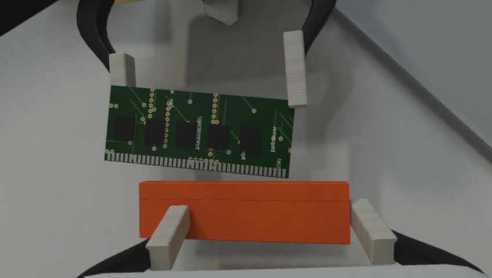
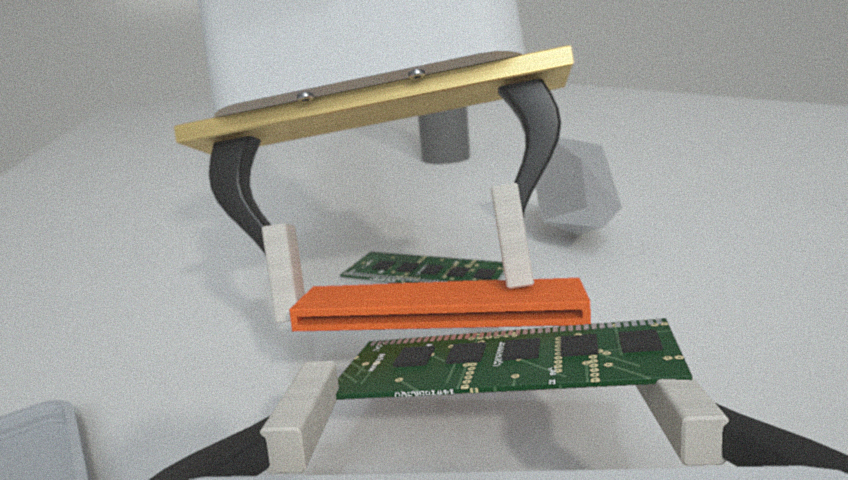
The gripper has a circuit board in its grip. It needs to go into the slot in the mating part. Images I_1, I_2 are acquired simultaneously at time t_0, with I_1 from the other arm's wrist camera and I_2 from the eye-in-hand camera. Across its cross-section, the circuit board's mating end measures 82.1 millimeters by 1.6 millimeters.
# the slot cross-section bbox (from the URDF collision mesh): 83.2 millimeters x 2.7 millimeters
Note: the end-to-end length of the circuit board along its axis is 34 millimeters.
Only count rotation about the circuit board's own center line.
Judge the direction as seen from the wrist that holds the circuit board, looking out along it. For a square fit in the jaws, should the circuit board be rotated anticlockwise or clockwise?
Clockwise
